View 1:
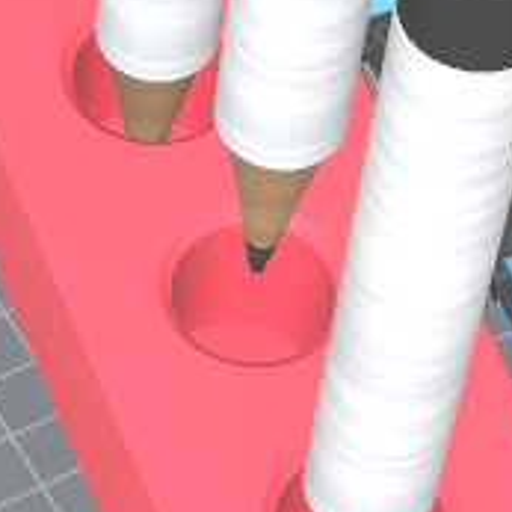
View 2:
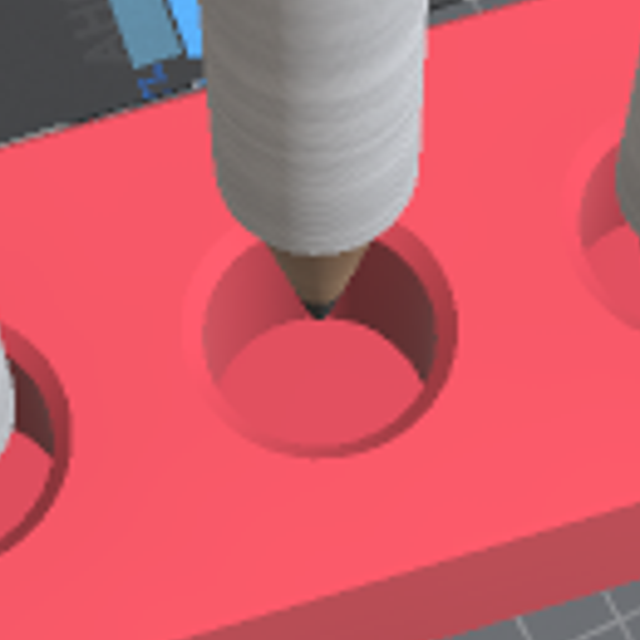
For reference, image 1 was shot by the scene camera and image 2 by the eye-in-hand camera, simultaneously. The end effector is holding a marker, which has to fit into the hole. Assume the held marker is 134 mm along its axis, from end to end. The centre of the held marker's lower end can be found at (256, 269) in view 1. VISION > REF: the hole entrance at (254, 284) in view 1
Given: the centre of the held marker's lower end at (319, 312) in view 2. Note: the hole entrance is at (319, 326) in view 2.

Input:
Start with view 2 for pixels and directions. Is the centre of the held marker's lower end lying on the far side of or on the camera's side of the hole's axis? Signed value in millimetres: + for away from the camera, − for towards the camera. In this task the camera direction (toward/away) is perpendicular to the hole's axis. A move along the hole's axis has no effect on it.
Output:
0.0
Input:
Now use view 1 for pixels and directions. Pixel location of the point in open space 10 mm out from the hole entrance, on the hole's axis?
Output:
(261, 238)
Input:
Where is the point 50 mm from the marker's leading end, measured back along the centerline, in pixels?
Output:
(297, 12)
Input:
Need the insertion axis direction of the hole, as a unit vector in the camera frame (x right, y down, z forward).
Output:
[0.00, 0.47, 0.88]
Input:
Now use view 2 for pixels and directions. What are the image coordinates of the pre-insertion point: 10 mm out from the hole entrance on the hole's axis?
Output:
(319, 283)
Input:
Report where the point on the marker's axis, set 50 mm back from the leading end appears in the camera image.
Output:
(313, 50)
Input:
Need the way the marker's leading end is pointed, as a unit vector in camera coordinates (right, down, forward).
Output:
[0.02, 0.41, 0.91]
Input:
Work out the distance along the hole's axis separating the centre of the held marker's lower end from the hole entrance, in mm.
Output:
3.4 mm
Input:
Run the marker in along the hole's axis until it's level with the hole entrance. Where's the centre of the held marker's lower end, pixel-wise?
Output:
(319, 327)
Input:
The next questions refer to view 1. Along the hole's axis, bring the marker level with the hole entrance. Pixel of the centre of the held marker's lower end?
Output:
(254, 284)
